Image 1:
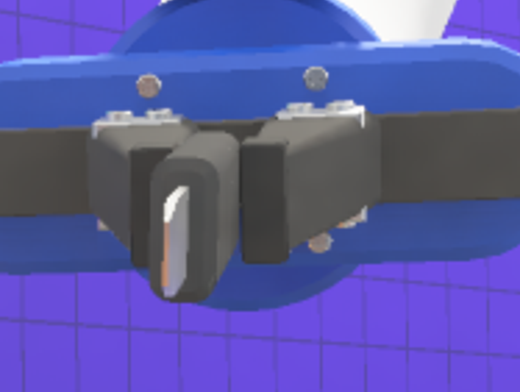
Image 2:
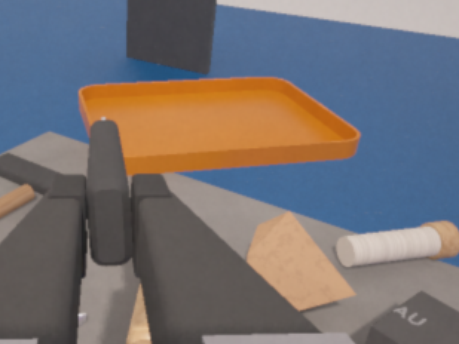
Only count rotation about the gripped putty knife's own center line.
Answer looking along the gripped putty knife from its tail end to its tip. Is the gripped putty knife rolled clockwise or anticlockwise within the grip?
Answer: Anticlockwise

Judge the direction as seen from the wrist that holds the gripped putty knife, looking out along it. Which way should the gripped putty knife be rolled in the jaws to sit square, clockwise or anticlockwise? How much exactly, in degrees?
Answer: 3 deg clockwise

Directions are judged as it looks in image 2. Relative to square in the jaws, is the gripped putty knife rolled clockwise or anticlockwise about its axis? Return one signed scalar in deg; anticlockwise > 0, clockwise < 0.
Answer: 3
